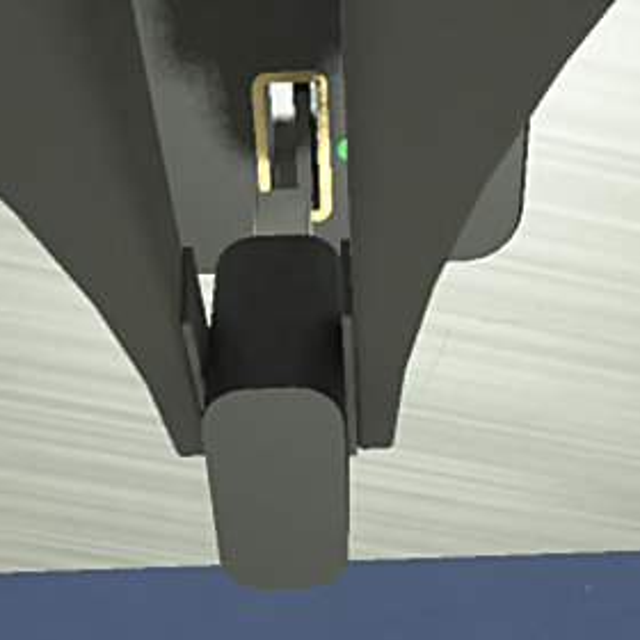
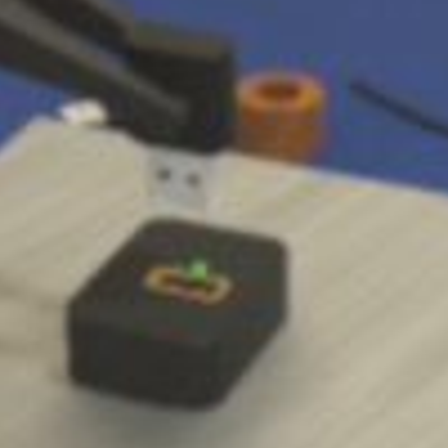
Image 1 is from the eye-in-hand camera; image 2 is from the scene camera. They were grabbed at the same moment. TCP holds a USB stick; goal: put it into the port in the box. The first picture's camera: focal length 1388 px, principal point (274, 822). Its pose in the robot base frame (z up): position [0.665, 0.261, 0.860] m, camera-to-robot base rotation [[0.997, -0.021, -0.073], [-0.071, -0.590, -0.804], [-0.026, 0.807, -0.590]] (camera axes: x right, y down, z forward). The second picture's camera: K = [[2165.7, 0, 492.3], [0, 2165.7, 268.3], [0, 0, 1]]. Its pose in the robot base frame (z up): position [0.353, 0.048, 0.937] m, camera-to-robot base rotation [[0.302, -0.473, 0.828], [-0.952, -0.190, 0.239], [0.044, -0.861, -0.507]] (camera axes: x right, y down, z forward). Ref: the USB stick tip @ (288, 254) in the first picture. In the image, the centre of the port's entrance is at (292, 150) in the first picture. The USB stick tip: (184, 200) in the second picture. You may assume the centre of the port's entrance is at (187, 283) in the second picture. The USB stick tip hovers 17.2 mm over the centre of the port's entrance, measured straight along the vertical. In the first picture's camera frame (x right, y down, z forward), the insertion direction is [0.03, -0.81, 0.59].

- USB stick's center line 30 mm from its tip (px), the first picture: (278, 487)
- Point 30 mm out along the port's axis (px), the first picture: (286, 345)
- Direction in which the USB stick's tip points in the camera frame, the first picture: [0.03, -0.81, 0.59]
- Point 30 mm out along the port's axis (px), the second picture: (182, 135)
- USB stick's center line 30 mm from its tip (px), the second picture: (179, 45)
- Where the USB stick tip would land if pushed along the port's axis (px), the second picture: (187, 283)
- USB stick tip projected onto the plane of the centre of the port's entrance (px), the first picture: (291, 150)

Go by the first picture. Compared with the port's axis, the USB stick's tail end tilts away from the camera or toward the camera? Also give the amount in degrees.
0°

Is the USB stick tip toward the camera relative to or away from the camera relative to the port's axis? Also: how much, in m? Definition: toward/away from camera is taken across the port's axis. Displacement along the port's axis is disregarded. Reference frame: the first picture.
0.000 m

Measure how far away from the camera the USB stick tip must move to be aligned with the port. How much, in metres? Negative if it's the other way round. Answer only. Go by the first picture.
0.000
